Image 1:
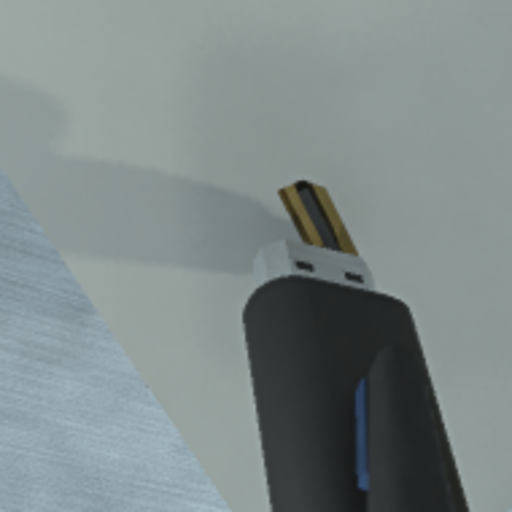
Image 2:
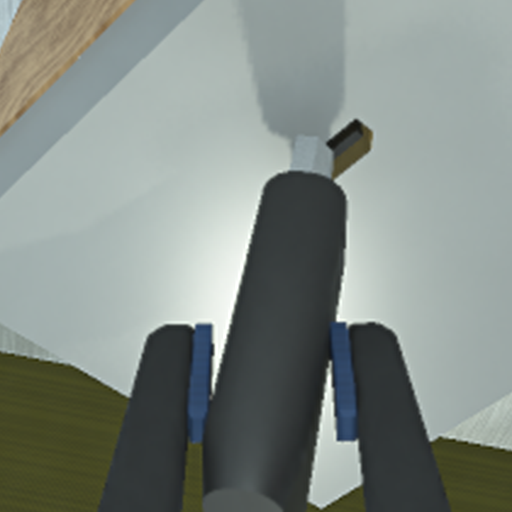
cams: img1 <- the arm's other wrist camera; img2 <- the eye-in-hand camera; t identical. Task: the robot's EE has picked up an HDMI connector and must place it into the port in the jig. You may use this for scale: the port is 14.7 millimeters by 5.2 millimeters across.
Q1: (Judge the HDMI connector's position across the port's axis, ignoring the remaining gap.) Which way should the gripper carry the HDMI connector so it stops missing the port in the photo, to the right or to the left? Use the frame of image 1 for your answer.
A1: It should carry it to the right.
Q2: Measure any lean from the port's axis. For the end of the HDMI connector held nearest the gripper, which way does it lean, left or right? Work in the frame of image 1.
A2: left
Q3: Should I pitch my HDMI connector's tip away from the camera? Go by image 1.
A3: Yes.
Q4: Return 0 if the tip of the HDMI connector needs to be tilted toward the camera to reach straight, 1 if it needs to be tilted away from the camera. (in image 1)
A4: 1
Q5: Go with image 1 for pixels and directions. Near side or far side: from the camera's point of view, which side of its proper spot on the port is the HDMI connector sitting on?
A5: Far side
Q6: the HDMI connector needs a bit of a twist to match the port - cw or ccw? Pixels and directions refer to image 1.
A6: cw
